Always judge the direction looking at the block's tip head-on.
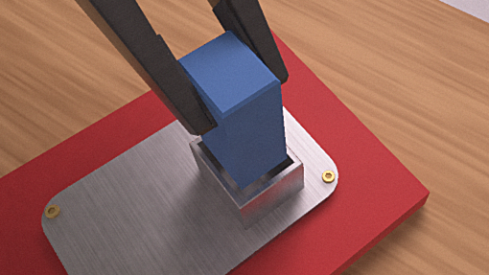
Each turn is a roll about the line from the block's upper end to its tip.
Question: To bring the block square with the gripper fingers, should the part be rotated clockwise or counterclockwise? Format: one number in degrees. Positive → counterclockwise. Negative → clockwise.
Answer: 0
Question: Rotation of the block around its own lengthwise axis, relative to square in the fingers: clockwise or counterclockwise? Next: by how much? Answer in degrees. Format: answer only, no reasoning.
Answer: 0 degrees
